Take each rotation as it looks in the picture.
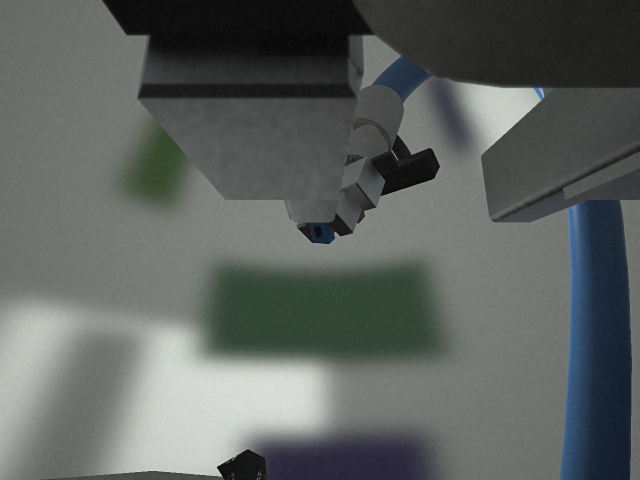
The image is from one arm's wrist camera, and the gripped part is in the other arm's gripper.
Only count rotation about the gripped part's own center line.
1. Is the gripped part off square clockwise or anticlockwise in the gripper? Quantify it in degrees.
16 deg clockwise
